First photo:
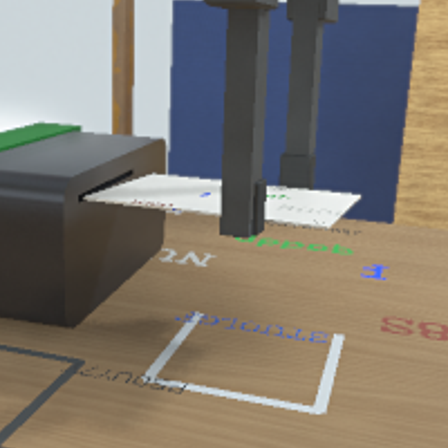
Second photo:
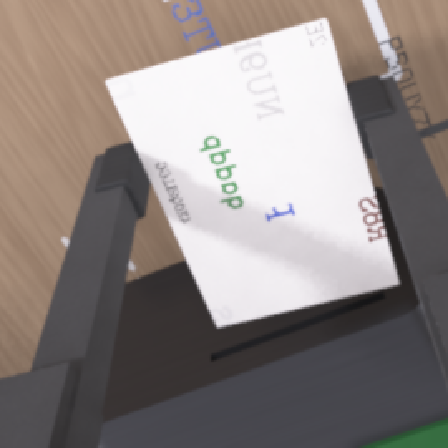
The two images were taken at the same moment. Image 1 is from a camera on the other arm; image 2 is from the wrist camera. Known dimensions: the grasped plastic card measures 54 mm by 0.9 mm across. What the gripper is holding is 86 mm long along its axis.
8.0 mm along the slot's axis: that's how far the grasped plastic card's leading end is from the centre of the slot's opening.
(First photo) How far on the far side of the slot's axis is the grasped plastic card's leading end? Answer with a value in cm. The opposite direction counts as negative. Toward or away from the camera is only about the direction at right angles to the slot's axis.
-0.7
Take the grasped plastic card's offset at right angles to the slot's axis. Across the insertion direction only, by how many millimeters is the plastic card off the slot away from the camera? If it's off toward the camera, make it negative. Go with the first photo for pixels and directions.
-7 mm
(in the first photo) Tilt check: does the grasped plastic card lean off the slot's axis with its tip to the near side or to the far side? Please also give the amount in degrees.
far side, 8°
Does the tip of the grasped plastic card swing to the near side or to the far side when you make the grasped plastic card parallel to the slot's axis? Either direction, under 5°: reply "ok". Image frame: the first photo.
near side
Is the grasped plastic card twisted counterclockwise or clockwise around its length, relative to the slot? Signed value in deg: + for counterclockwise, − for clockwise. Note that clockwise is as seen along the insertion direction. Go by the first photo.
-1
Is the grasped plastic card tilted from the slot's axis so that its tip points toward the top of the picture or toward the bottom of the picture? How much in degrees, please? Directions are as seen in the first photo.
up, 1°
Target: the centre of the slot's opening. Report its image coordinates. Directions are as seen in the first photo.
(108, 183)
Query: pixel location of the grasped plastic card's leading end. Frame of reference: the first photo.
(121, 185)
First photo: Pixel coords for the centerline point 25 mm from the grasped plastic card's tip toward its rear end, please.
(180, 192)
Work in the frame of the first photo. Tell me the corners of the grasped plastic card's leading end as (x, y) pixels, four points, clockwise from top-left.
(85, 196), (151, 174), (151, 176), (85, 198)
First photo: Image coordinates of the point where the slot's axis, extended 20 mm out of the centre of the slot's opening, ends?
(156, 188)
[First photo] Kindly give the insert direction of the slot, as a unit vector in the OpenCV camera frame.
[-0.97, -0.11, 0.24]
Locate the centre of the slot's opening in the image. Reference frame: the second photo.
(295, 327)
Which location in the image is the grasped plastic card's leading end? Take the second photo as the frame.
(307, 305)
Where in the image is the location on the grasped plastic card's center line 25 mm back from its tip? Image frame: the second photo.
(283, 241)
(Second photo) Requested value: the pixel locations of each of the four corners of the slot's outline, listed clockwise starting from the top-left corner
(210, 354), (383, 291), (385, 298), (210, 362)
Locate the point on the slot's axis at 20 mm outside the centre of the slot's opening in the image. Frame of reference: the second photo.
(268, 281)
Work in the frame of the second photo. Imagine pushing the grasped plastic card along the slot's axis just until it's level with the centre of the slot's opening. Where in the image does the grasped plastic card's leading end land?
(317, 323)
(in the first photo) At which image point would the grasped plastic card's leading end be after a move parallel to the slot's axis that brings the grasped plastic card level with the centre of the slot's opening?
(101, 183)
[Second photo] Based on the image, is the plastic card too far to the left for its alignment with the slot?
No
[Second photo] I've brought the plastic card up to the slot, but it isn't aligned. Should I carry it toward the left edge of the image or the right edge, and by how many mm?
The left edge, 6 mm
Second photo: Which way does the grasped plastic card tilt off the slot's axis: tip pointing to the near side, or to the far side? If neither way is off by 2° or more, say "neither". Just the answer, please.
far side
